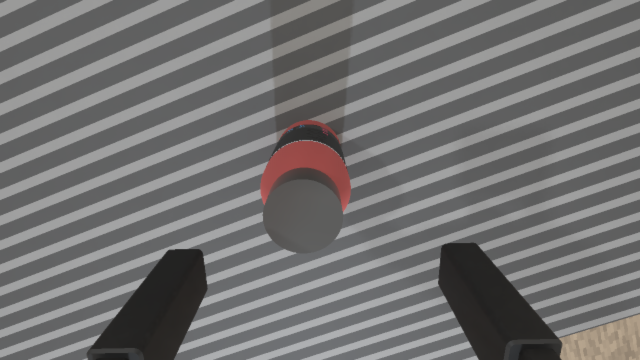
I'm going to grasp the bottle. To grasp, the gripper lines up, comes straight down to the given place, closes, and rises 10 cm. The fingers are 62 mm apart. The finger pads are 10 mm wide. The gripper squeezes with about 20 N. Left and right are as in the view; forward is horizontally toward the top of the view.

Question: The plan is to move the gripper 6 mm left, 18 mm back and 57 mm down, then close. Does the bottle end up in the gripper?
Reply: No.

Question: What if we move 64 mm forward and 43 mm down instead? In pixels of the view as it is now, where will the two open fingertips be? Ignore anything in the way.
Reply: [225, 23] and [417, 19]

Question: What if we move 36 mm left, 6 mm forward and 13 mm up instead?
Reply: [29, 277] and [302, 271]
